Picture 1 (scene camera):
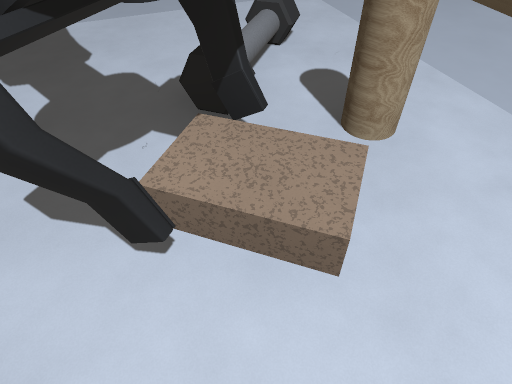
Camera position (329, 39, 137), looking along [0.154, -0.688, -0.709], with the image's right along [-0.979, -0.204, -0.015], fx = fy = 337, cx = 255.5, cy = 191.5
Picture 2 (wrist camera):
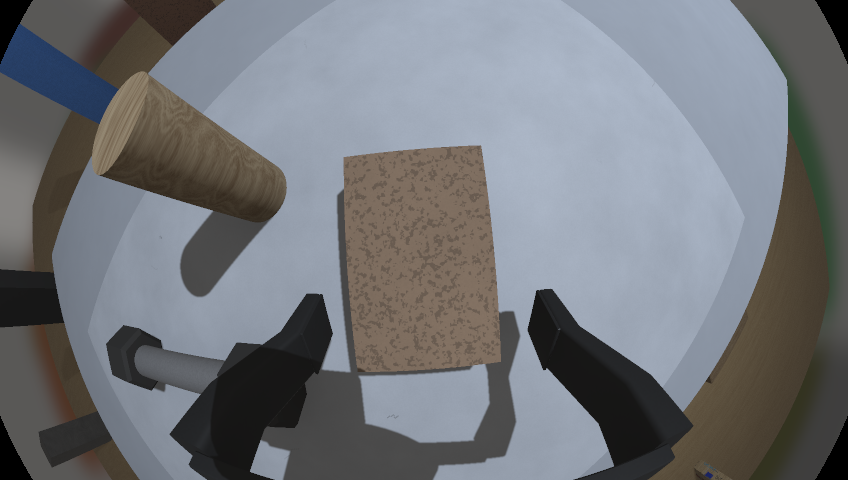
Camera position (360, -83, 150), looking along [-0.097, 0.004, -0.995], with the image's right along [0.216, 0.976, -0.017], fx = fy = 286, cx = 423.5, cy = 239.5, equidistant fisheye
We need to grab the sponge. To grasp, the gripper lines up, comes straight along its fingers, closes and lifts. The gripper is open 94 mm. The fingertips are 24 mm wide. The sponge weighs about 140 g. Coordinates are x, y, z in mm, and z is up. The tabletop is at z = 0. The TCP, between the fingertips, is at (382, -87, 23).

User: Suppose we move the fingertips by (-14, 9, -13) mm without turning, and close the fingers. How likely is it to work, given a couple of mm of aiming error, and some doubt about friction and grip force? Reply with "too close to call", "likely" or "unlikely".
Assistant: likely

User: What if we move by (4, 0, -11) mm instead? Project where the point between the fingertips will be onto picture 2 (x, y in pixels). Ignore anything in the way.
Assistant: (431, 320)

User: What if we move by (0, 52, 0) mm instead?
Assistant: (539, 288)

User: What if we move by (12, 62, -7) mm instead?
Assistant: (555, 305)
